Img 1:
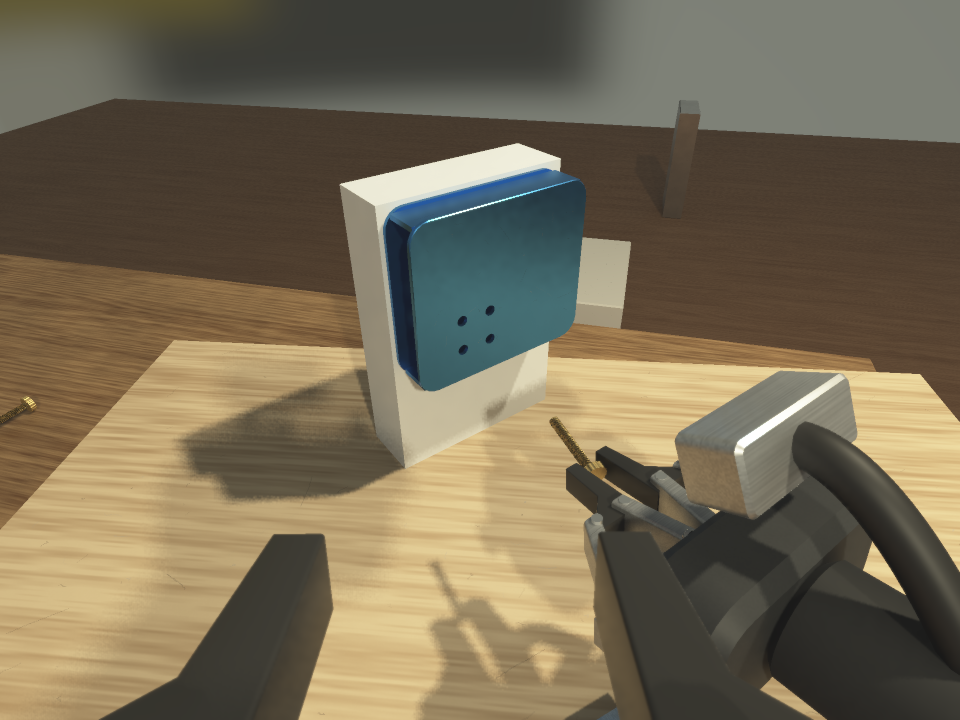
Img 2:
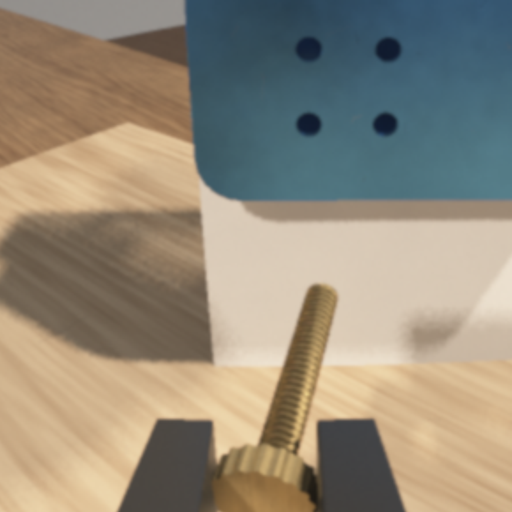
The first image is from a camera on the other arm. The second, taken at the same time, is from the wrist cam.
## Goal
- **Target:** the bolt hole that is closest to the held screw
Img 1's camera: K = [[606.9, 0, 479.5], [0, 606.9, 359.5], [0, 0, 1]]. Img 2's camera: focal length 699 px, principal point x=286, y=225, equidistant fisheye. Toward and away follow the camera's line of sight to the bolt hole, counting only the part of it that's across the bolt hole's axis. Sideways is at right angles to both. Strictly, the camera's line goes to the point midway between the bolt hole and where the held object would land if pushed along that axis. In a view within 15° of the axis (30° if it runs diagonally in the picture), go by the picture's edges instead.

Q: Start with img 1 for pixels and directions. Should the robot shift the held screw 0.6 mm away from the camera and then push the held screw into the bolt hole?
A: No. Tilt the held screw's tail end 12° up in the image and 4° away from the camera, pivoting on its tip. Then make that move, and guide it straight in.
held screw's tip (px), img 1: x=553, y=420
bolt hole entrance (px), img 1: x=463, y=349
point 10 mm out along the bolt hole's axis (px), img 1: x=473, y=357
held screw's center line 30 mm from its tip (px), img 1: x=586, y=464
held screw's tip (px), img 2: x=322, y=295
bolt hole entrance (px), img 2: x=308, y=124
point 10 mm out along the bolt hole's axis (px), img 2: x=310, y=139
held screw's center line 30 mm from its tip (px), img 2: x=277, y=452
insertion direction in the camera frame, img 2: [0.00, -0.47, 0.88]
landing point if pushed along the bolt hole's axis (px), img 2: x=308, y=122
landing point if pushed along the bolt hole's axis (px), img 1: x=463, y=348
